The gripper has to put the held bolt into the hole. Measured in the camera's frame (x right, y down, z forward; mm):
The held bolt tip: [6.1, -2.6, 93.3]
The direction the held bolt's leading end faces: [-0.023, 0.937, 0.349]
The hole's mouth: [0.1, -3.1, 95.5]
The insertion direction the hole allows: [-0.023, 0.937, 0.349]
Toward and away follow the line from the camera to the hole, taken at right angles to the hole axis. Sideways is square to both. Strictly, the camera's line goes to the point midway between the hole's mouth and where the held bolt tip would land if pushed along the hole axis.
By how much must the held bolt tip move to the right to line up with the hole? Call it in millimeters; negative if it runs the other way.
-6.1

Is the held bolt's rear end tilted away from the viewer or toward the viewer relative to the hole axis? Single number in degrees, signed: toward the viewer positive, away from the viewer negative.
0.0

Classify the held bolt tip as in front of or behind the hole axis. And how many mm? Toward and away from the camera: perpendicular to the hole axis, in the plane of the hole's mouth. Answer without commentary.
in front, 1.9 mm
